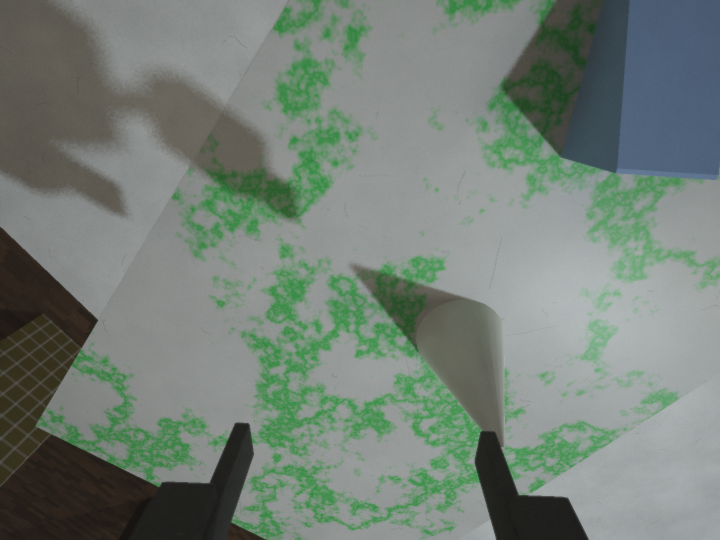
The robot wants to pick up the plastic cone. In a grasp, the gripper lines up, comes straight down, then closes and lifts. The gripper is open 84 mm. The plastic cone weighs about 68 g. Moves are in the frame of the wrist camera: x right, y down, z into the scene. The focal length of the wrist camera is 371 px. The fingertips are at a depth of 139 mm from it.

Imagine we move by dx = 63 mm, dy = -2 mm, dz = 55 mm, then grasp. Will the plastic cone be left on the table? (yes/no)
no
